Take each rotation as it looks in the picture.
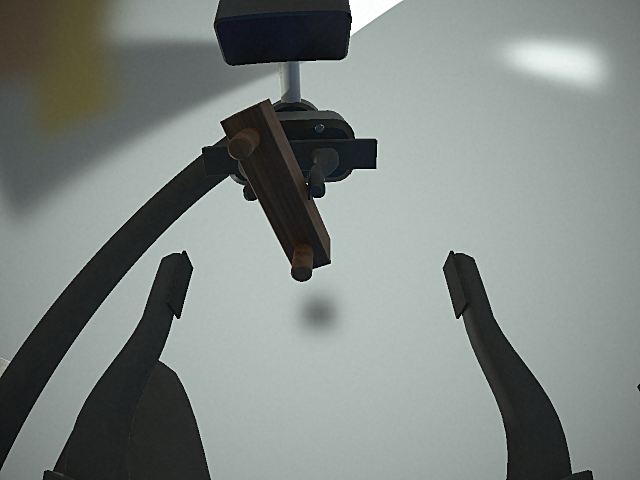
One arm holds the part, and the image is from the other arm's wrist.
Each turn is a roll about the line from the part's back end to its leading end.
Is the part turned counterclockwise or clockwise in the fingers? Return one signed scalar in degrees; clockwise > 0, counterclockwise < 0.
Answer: -20
